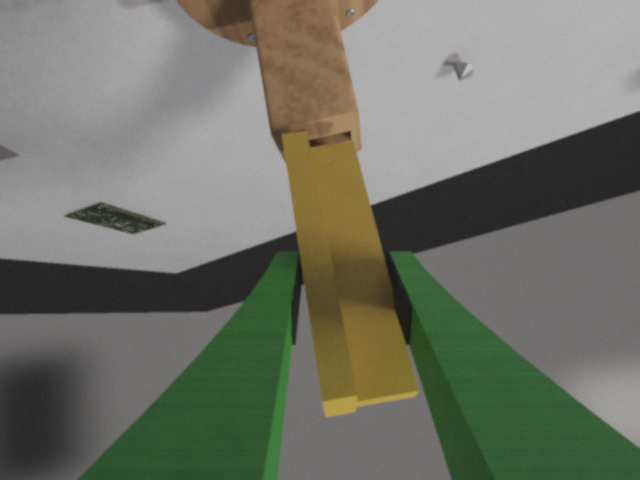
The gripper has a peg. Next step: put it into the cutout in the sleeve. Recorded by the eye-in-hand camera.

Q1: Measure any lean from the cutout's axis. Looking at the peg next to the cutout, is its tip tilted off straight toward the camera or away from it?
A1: Its tip is tilted off away from the camera.
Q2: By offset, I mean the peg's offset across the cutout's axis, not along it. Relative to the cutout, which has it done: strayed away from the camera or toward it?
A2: toward
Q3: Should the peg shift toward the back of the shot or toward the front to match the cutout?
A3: Toward the back
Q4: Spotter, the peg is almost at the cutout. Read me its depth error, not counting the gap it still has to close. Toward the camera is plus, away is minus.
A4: +10.3 mm
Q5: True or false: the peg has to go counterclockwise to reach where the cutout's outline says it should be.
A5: True.
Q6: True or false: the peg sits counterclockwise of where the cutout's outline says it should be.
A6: False.
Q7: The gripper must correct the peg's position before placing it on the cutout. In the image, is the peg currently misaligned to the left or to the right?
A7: To the left
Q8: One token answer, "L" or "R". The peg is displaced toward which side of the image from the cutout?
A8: L
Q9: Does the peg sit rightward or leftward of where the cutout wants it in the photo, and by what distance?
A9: Leftward, 0.7 mm
